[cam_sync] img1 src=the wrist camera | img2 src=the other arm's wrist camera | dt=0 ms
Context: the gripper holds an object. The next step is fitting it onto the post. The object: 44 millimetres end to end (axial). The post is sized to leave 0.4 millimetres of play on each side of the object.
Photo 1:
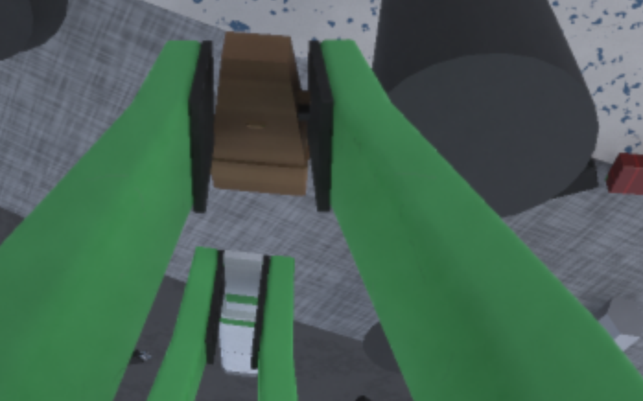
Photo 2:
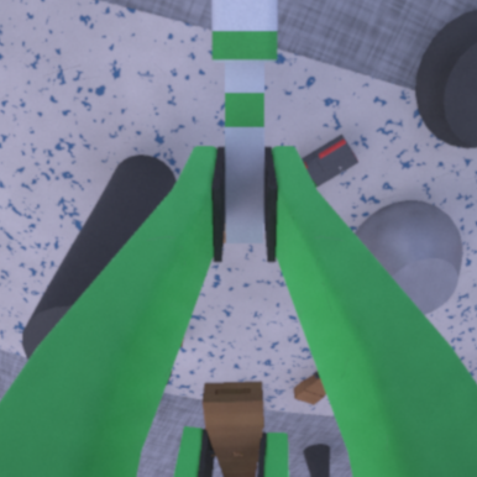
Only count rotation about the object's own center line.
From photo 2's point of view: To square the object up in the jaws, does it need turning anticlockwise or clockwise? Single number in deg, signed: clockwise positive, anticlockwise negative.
6.8
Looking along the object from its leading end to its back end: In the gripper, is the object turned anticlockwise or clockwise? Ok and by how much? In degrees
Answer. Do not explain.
anticlockwise, 6.8 degrees
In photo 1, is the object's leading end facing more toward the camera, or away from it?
away
